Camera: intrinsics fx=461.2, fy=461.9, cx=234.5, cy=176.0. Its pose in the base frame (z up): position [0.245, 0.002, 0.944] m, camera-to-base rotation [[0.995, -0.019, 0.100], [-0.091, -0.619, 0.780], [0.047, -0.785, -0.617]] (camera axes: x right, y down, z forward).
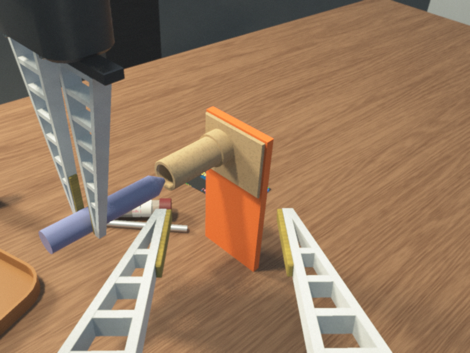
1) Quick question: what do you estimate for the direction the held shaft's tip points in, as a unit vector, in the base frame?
[0.77, 0.64, 0.00]
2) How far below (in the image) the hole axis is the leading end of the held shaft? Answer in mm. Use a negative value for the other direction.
2.3
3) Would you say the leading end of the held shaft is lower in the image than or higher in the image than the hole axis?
Lower
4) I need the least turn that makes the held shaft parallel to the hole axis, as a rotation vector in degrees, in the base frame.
[0, 0, 1]
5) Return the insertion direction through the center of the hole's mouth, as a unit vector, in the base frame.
[0.75, 0.66, 0.00]
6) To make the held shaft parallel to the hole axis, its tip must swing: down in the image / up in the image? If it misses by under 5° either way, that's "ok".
ok
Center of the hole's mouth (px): (164, 176)
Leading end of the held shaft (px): (163, 180)
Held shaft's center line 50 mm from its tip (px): (104, 211)
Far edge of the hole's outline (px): (159, 178)
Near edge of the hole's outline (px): (169, 173)
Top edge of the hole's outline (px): (159, 166)
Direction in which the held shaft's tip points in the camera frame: [0.70, -0.41, 0.58]
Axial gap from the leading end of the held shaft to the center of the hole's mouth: 1.1 mm
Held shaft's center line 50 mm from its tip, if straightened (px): (105, 212)
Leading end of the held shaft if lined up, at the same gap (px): (163, 176)
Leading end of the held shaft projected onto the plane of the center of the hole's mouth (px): (164, 179)
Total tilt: 1°
